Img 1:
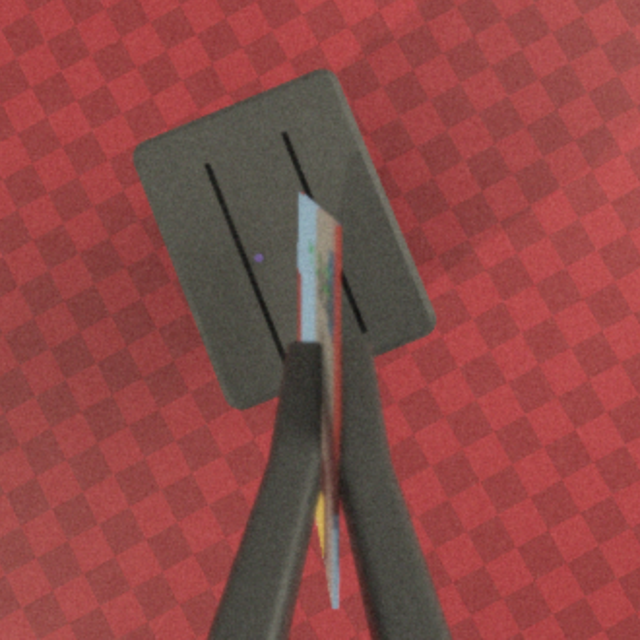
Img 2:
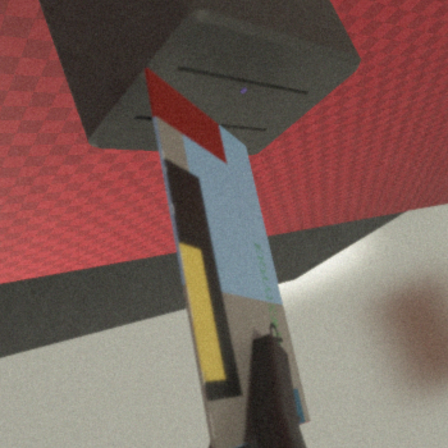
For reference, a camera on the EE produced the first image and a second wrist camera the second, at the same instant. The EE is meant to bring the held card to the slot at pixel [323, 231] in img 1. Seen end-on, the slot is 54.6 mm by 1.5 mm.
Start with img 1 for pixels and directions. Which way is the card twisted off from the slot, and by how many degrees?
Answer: Clockwise, 22°
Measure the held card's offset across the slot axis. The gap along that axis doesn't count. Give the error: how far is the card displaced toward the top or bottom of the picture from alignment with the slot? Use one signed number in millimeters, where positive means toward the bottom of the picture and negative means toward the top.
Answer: +17.2 mm
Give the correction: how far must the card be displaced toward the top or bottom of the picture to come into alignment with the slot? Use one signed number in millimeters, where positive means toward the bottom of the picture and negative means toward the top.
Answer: -17.2 mm
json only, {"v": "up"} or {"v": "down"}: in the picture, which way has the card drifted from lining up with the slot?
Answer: {"v": "down"}
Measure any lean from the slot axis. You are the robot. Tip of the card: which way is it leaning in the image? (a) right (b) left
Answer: b
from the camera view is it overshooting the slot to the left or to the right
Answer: to the left
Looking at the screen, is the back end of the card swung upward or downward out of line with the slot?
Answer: downward
